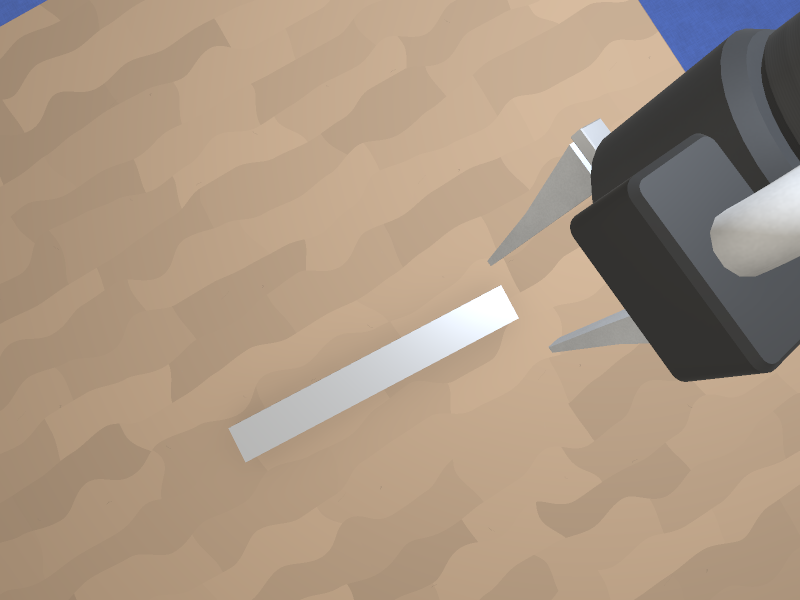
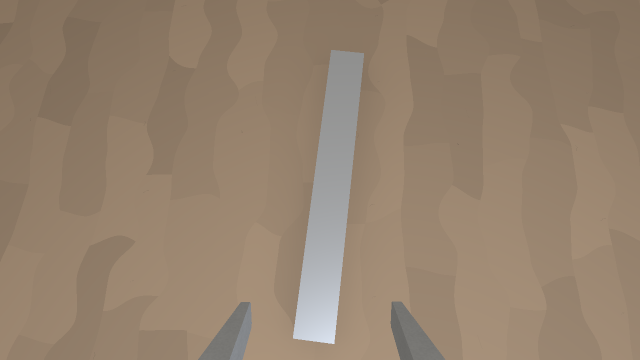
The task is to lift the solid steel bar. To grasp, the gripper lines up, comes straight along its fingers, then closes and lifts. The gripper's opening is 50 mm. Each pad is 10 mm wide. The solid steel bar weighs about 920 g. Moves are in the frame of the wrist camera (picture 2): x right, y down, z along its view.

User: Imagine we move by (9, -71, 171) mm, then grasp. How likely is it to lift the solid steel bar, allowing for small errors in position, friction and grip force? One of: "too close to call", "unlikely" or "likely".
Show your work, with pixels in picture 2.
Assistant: Open fingertips: (300, 151) and (362, 151)
Their height above the table: 20 mm
Way in: clear.
Between the pads: nothing. They close 2 mm short of it.
Answer: unlikely

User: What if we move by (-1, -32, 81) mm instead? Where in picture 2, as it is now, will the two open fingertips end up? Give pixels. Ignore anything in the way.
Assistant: (275, 208) and (363, 207)

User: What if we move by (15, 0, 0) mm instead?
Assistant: (292, 313) and (432, 312)
